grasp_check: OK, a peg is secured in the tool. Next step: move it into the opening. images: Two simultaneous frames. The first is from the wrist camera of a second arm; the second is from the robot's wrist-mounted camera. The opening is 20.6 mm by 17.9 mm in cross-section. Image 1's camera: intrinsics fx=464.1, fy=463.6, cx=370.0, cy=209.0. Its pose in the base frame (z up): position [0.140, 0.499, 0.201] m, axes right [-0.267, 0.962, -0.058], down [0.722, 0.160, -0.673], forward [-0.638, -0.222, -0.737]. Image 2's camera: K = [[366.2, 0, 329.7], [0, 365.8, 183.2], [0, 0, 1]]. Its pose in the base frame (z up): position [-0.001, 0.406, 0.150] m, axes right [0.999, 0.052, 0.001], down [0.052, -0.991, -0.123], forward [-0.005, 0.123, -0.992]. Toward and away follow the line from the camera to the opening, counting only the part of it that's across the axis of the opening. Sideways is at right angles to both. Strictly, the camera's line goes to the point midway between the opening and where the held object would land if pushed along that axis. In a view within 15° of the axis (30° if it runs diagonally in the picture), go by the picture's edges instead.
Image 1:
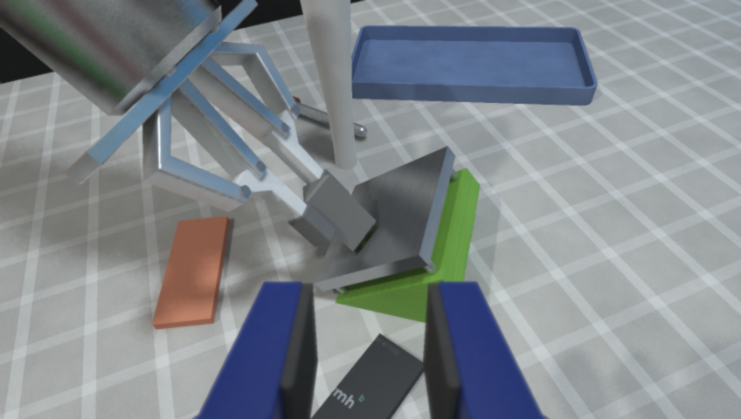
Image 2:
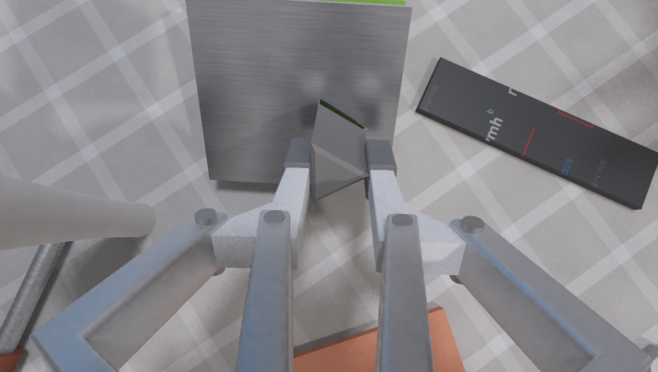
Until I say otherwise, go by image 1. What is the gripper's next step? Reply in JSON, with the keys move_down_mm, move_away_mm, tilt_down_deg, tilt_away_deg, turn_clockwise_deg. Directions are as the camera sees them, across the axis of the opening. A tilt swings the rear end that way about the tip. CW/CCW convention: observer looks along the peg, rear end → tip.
{"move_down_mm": -0.1, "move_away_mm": -0.1, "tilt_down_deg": 0, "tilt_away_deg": 0, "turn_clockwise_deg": 2}

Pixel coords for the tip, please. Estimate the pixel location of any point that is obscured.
(360,235)

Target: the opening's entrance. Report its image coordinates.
(362,237)

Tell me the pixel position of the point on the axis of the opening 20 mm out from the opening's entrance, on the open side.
(337,213)

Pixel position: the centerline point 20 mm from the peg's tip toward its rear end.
(334,211)

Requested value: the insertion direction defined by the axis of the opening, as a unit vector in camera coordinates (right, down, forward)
[0.63, 0.64, 0.45]

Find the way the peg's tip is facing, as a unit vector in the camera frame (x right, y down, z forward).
[0.63, 0.64, 0.45]

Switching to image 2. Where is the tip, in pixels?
(334,128)

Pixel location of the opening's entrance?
(334,126)

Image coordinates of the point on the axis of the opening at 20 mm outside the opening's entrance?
(333,148)

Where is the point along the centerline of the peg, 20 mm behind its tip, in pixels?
(332,151)

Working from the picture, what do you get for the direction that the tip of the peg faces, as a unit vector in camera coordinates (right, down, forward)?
[0.03, -0.50, 0.87]

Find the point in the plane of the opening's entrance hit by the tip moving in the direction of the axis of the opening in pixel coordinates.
(334,126)

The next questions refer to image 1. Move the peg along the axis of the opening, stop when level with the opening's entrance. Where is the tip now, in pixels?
(362,237)
